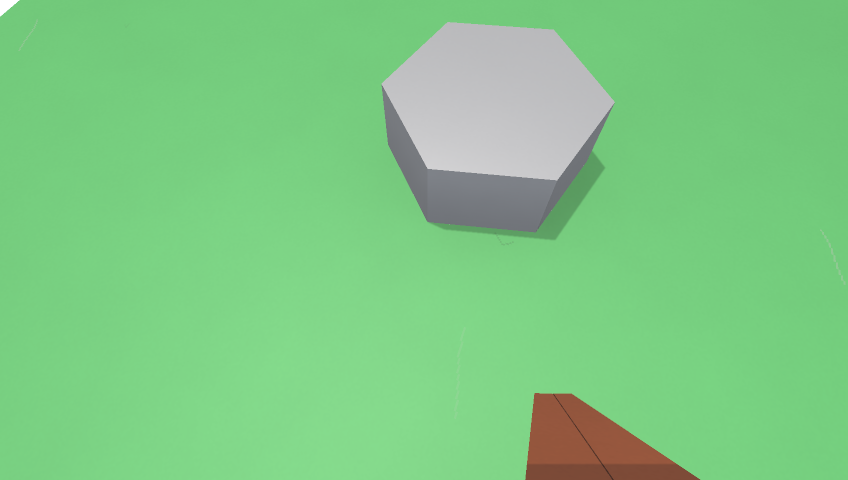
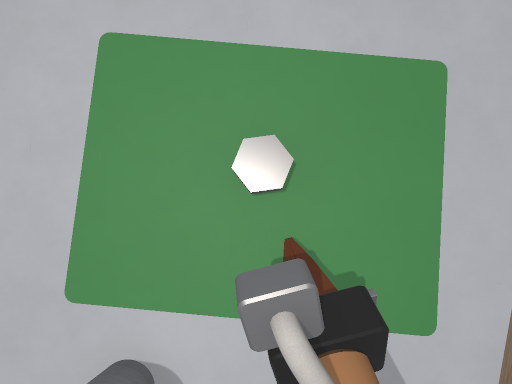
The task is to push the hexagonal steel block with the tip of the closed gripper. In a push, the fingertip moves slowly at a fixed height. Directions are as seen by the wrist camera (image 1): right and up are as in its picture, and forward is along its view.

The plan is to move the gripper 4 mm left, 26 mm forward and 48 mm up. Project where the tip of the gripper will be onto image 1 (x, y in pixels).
[503, 169]

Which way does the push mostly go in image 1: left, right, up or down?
up

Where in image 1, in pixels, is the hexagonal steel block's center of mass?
[490, 125]

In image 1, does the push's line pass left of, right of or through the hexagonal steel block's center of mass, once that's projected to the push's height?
Through it

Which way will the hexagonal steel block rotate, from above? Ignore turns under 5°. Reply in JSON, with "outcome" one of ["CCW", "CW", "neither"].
{"outcome": "neither"}
